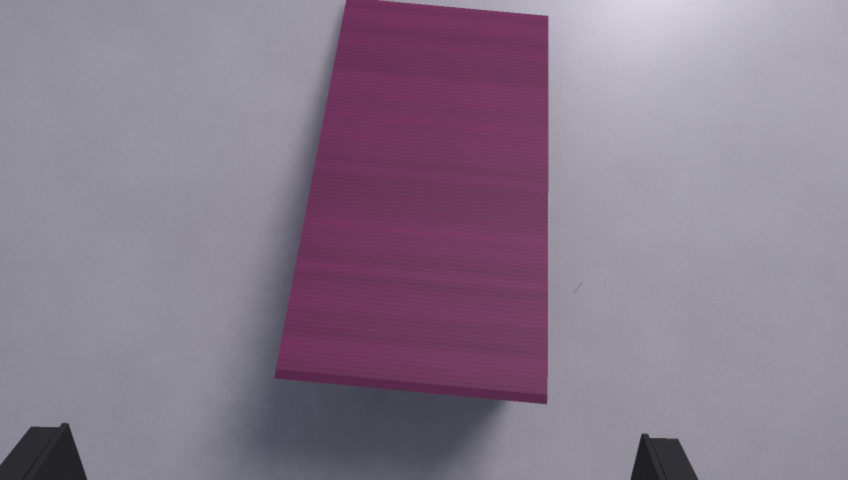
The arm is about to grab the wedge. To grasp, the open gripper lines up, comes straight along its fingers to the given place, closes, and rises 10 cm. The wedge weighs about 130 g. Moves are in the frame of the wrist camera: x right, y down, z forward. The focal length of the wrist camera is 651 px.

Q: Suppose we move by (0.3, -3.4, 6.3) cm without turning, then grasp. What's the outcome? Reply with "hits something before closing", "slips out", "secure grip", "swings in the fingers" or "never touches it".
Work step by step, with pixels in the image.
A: Open fingertips: (221, 248) and (564, 255)
Their height above the table: 1.6 cm
Way in: clear.
The fingers overlap it by 3.7 cm from their tips.
Width at the pads: 6.1 cm
Once gripped, the pads press on it head-on.
Weight: about 130 g
Center of mass: (426, 233)
The pads can hold that.
Answer: secure grip
